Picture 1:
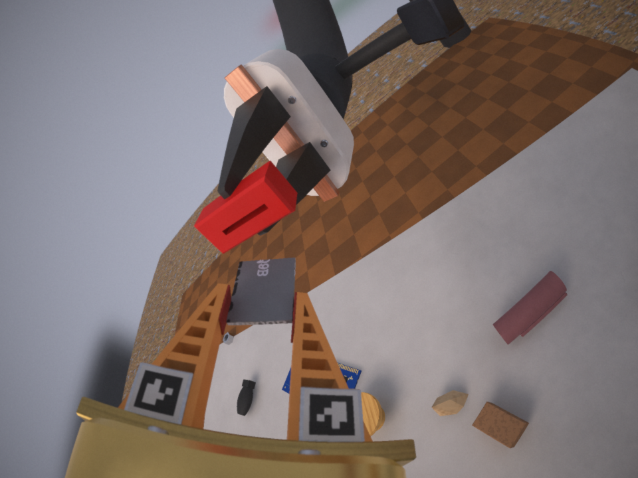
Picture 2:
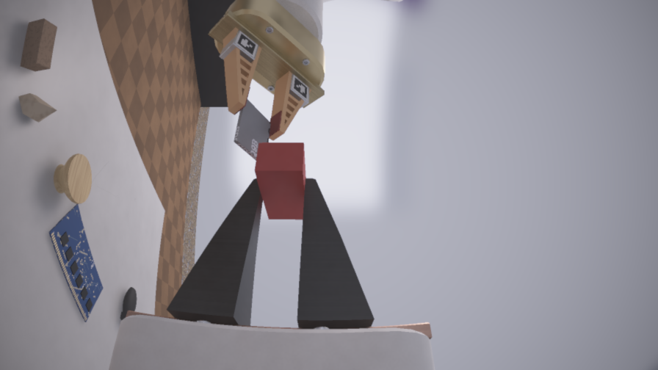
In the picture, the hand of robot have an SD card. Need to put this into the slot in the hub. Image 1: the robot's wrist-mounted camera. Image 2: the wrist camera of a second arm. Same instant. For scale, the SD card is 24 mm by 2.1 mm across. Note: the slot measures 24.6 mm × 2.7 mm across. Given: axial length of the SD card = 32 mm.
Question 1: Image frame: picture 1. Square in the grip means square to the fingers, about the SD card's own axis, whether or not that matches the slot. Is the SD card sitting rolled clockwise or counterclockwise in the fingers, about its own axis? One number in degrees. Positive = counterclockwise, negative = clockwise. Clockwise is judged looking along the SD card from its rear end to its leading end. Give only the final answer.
12
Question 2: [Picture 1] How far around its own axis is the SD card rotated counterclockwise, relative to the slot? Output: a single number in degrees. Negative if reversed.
-29
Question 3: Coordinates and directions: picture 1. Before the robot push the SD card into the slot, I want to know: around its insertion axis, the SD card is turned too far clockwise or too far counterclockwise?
Too far clockwise
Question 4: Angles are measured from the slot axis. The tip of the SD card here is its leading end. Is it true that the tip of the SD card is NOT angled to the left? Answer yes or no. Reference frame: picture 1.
no
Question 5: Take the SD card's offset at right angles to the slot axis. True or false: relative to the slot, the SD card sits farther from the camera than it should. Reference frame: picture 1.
True
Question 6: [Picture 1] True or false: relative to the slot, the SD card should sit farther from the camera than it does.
False
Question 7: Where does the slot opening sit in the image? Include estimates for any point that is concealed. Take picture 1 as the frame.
(244, 220)
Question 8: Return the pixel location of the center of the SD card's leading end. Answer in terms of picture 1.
(267, 261)
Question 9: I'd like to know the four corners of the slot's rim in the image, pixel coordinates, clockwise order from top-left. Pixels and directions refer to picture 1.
(221, 231), (264, 203), (268, 208), (226, 235)
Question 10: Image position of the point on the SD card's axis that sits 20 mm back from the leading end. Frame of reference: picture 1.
(262, 297)
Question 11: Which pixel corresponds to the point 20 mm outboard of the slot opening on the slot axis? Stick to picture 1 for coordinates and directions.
(234, 251)
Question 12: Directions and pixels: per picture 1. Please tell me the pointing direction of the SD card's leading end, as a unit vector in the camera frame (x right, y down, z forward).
[-0.02, -0.63, 0.77]
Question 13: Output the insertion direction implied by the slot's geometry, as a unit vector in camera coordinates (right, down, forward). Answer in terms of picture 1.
[0.00, -0.62, 0.79]
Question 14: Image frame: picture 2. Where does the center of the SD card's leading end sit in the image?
(250, 154)
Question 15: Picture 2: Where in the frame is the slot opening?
(283, 168)
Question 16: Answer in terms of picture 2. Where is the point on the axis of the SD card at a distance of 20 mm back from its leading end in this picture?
(254, 125)
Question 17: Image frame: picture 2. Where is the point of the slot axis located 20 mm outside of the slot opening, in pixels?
(286, 137)
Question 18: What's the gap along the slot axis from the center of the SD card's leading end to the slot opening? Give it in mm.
8.9 mm
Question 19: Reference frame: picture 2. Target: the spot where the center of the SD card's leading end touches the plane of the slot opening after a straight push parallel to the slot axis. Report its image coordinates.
(248, 168)
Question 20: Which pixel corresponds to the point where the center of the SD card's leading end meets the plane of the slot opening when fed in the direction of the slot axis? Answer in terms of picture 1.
(270, 247)
